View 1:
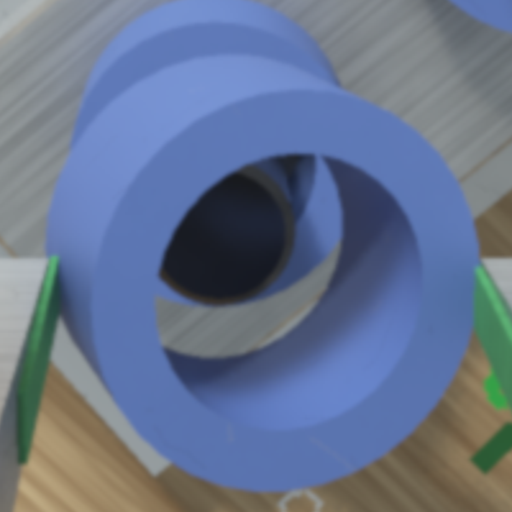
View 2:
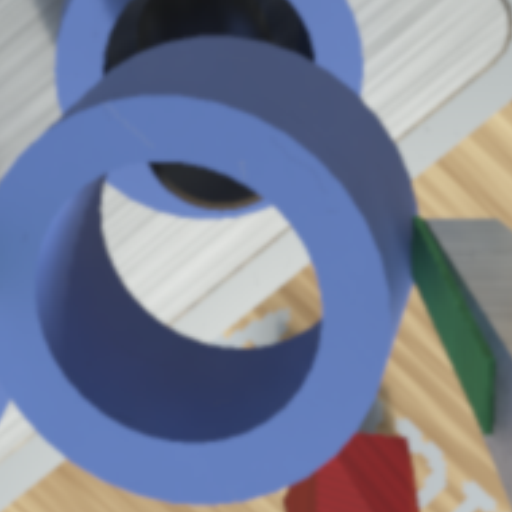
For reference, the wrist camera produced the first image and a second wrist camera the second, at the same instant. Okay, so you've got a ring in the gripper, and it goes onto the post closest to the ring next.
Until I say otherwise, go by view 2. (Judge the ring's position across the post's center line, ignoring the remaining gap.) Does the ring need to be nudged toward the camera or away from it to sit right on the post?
Toward it
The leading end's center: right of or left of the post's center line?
left
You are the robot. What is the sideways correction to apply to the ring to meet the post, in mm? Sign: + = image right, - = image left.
+1.0 mm
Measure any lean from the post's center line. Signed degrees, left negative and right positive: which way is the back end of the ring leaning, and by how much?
-16°
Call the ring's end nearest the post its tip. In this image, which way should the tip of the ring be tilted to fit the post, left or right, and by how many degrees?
Left, 16 degrees
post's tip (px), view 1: [219, 234]
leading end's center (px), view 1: [224, 234]
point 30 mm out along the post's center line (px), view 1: [225, 341]
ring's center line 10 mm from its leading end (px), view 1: [257, 263]
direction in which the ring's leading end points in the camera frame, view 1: [-0.27, -0.09, 0.96]
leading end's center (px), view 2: [228, 222]
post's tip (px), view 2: [222, 135]
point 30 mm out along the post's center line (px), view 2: [243, 236]
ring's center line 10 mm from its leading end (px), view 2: [202, 262]
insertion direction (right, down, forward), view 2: [0.00, -0.14, 0.99]
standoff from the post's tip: 13.5 mm
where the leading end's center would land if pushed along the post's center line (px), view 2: [220, 177]
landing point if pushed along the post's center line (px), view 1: [221, 194]
